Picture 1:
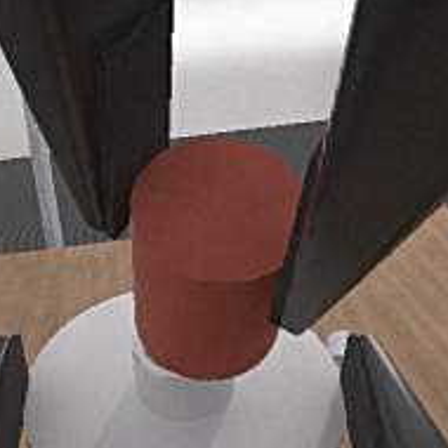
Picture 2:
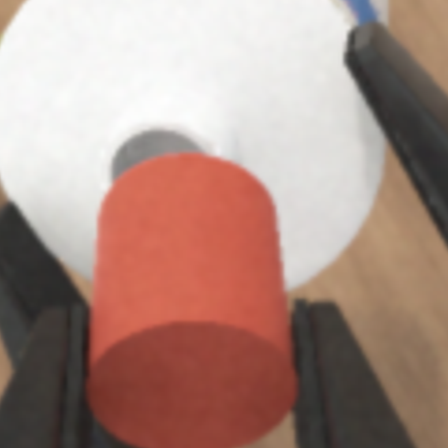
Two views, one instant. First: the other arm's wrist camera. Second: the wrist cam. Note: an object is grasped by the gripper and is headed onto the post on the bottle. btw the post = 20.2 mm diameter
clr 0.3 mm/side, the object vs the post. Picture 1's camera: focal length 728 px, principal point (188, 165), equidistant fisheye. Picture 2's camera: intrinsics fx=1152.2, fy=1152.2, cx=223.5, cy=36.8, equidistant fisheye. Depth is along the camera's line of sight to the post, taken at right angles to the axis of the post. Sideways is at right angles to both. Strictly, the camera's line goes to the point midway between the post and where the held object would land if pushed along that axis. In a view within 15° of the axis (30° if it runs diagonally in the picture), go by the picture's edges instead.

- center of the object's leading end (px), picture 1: (207, 315)
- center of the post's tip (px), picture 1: (184, 340)
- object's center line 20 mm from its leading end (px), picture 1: (215, 252)
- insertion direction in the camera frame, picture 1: [0.00, 0.84, 0.54]
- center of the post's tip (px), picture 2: (162, 179)
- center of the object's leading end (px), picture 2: (187, 223)
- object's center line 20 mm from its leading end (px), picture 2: (190, 323)
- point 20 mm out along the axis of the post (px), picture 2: (135, 242)
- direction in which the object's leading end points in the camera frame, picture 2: [-0.04, -0.52, 0.85]
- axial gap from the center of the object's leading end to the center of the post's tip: 10.8 mm
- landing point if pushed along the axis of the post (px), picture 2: (199, 190)
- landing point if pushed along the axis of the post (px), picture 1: (206, 356)

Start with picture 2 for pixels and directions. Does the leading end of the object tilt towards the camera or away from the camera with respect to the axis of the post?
towards

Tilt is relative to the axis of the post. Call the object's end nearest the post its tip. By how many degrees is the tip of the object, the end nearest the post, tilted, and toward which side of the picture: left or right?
14° to the left

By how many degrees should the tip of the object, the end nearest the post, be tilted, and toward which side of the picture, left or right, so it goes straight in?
14° to the right
